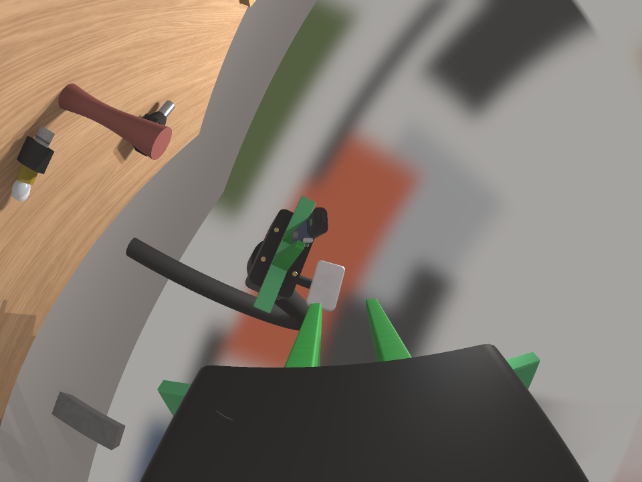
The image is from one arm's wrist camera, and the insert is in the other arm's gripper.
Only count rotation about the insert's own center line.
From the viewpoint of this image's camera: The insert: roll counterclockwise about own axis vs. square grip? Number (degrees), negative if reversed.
24
